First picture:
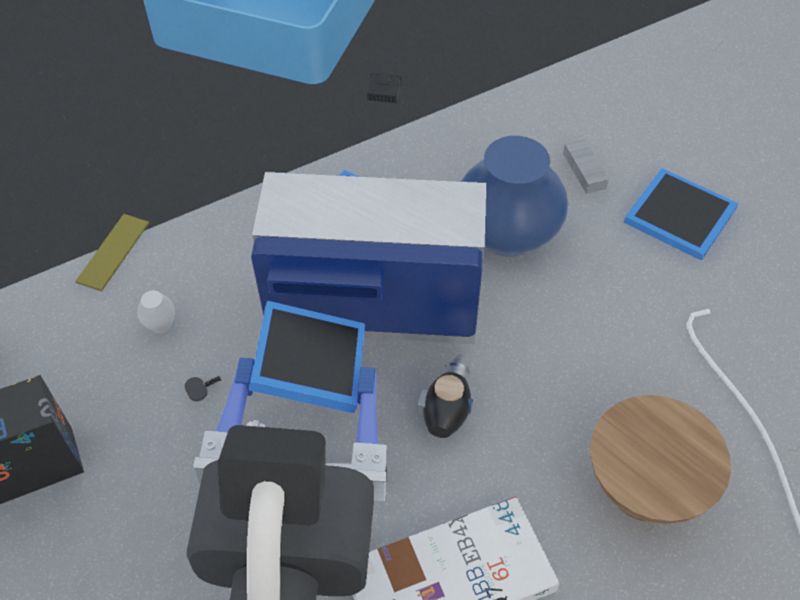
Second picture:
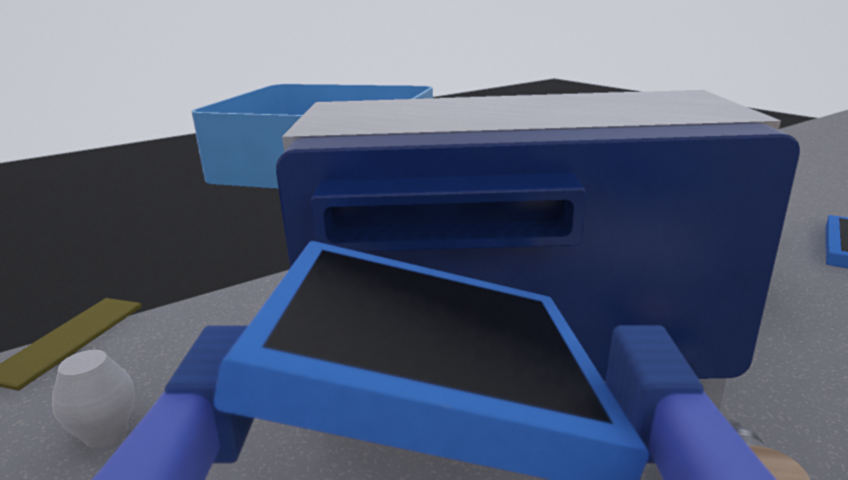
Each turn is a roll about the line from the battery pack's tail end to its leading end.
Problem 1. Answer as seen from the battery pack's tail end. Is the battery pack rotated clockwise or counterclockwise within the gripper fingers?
clockwise
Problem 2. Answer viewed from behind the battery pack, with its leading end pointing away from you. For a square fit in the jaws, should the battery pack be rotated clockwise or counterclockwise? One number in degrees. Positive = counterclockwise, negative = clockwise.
14
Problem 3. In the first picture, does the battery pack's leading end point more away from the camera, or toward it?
away
